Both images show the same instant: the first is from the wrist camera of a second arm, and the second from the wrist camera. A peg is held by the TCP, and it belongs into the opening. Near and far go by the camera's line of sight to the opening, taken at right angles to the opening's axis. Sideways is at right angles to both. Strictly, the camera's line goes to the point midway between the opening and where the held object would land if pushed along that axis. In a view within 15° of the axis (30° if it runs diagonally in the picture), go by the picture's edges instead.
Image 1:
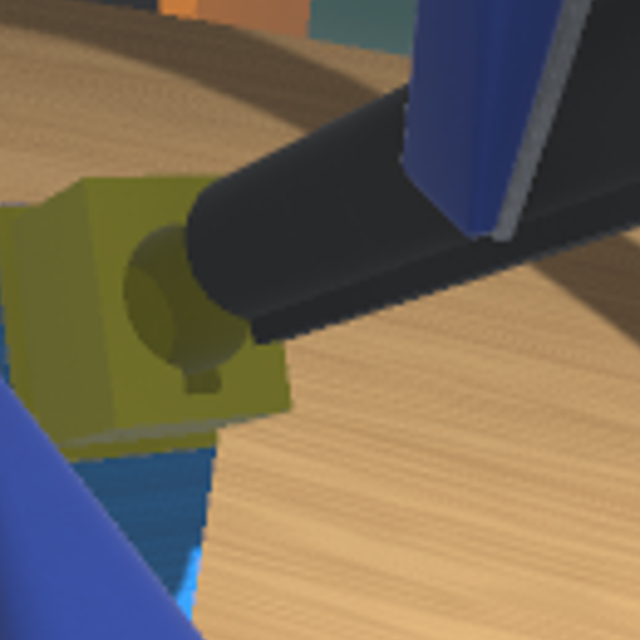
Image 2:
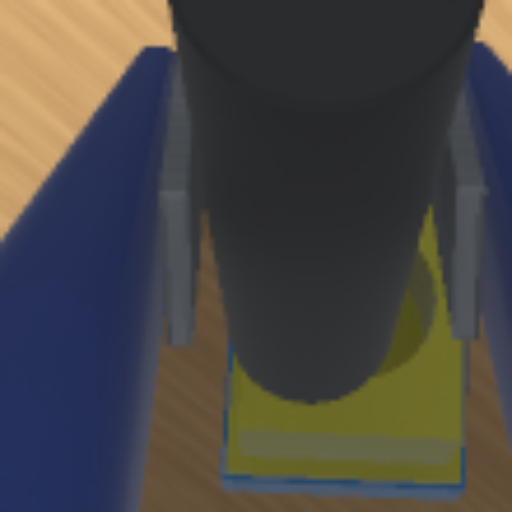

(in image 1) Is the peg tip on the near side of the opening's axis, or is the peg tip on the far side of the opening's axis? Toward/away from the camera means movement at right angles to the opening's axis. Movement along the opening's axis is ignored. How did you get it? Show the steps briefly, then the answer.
Image 1: leading end at (248, 247), opening at (190, 296)
Image 2: leading end at (310, 321), opening at (355, 297)
Let g be the gap along the axis, d the offset away from image 1's camera, and s the offset downward in image 1
s ≈ -2.8 mm
In image 1 it looks 8.7 mm out along the axis: 0.5 g + 0.86 d + 0.01 s = 8.7
In image 2 it looks -4.3 mm across the axis (right is positive): -0.92 d - 0.39 s = -4.3
Solving: g = 7.4 mm, d = 5.9 mm
Answer: far side

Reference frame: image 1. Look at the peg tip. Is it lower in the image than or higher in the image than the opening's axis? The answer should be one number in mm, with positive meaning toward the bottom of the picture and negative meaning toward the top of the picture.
-2.8

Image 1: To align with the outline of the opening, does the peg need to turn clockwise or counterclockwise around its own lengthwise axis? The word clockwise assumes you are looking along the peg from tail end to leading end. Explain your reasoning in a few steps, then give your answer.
Across its leading end, its midline runs from (232, 167) to (265, 328)
Matched to the opening, that would run from (236, 167) to (260, 329)
So it's rolled about 4° counterclockwise
Answer: clockwise

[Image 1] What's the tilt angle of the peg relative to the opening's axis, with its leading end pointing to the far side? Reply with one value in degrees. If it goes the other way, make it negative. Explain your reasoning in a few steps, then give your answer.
Leading end at (248, 247)
50 mm back along its center line: (504, 138)
If it were straight, that would be at (504, 138)
The difference has a component of 0.0 px to the far side
At about 7.63 px/mm, that's 0.0 / 7.63 = 0.0 mm
Its tail end leans asin(0.0 / 50) = 0° that way
Answer: 0
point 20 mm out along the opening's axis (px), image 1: (274, 263)
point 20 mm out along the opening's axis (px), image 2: (361, 256)
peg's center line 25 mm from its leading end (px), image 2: (313, 268)
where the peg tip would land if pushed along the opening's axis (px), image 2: (310, 333)
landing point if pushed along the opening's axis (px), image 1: (219, 259)

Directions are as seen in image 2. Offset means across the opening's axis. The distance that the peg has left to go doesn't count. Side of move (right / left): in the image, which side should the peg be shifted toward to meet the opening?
Right

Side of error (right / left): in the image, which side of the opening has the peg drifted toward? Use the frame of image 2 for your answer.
Left
